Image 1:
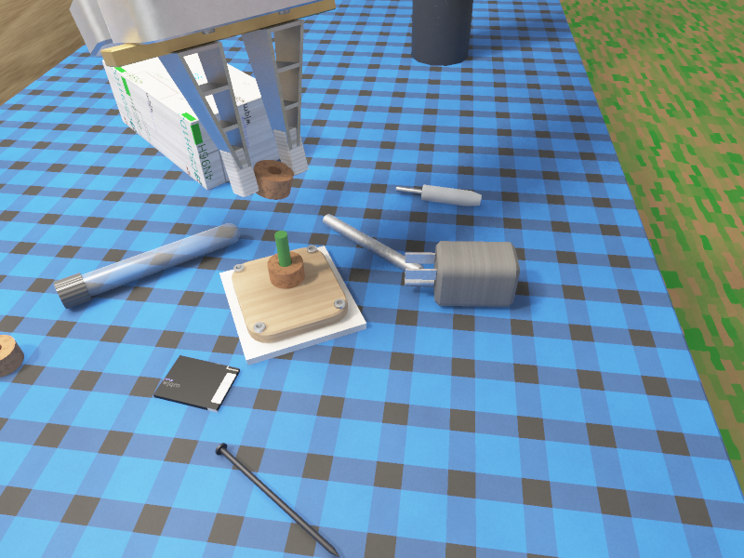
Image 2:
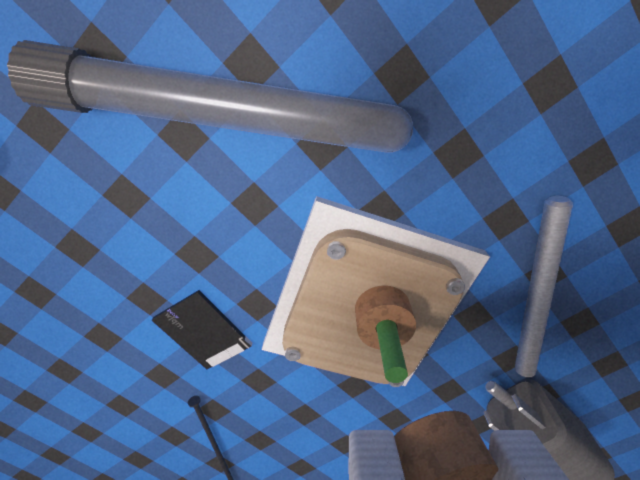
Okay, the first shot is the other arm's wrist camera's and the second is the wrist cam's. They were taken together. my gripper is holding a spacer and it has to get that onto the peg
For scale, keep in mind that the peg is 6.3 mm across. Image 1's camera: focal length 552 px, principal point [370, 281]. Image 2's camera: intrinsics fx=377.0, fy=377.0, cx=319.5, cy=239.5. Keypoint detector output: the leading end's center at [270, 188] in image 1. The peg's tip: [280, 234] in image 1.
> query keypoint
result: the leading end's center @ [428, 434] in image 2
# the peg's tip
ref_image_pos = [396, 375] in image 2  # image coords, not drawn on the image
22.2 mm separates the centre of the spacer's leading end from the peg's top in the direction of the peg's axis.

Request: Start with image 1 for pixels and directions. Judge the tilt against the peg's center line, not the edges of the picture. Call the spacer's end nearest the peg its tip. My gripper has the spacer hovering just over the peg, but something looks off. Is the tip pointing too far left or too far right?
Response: Too far left.
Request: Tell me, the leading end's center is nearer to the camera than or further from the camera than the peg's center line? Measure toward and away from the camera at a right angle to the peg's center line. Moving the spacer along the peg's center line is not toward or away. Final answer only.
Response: Further
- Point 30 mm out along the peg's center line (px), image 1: [272, 183]
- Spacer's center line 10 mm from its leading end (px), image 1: [274, 170]
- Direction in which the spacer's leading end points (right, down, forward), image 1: [-0.27, 0.73, 0.63]
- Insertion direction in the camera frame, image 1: [0.01, 0.73, 0.68]
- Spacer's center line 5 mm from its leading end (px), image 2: [440, 459]
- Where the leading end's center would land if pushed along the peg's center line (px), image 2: [408, 355]
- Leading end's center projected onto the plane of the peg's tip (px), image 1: [276, 225]
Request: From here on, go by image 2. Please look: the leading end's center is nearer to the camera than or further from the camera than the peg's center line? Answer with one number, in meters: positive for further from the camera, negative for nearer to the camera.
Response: -0.0063
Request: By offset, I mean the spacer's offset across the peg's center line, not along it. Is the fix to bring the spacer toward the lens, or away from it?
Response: Away from the lens, 6.3 mm.
